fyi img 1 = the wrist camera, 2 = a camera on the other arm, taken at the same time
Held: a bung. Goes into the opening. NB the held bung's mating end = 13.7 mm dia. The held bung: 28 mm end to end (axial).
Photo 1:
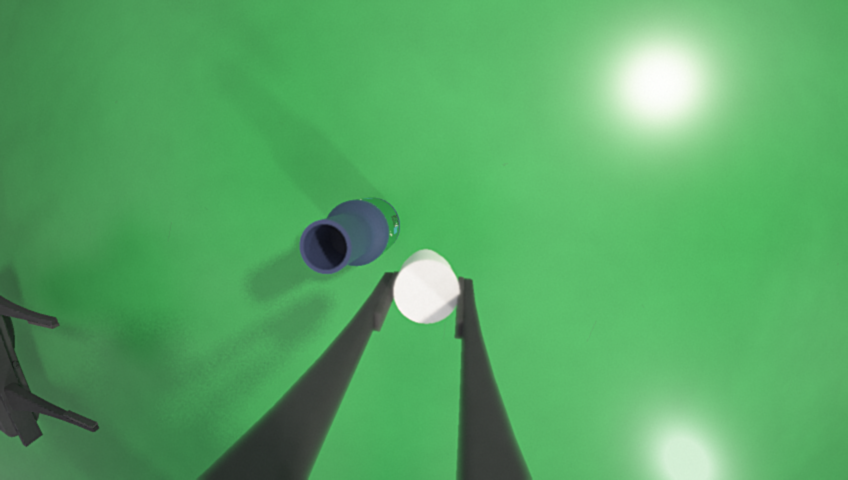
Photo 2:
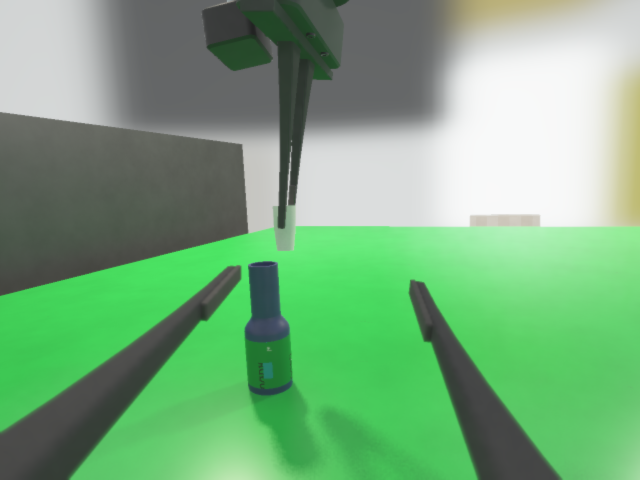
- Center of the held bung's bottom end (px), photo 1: [425, 267]
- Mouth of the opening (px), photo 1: [324, 247]
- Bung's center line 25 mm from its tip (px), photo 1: [426, 289]
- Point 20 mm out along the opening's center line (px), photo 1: [301, 258]
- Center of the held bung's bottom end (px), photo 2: [285, 250]
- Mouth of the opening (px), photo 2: [263, 264]
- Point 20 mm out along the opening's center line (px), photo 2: [260, 228]
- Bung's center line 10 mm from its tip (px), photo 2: [285, 234]
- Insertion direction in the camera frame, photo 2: [0.04, 0.99, 0.14]
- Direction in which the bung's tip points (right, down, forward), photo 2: [0.02, 1.00, 0.06]
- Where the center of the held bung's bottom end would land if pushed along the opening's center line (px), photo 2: [285, 253]
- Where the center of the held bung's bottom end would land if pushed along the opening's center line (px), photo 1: [426, 266]
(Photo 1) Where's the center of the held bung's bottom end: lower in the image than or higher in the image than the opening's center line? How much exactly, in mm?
Lower, 5.3 mm
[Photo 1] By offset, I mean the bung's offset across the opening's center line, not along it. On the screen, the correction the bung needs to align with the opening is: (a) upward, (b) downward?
(a) upward
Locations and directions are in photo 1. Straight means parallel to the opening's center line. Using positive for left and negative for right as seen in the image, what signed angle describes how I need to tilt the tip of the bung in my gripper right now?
-5°
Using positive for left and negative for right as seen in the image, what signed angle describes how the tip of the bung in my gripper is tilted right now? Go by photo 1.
5°
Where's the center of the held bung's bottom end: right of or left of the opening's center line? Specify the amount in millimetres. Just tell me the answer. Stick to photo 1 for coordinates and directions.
Right, 30.6 mm
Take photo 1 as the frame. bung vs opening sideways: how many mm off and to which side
30.6 mm, right
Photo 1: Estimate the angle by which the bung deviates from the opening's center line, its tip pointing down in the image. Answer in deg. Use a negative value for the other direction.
0
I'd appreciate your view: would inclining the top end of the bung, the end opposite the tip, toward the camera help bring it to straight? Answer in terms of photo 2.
Yes
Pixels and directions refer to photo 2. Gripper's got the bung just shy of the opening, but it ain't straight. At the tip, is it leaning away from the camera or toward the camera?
Toward
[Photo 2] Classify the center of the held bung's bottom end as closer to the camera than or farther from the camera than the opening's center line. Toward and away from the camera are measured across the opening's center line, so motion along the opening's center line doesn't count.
Farther
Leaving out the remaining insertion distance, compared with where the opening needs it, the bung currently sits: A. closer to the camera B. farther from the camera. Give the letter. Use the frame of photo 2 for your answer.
B
